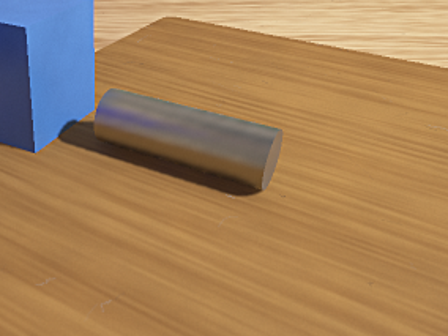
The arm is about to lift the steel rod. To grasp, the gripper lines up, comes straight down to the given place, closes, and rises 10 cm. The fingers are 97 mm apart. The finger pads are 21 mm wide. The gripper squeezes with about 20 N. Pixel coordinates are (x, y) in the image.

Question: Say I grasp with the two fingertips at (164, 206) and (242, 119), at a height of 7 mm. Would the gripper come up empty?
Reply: No.
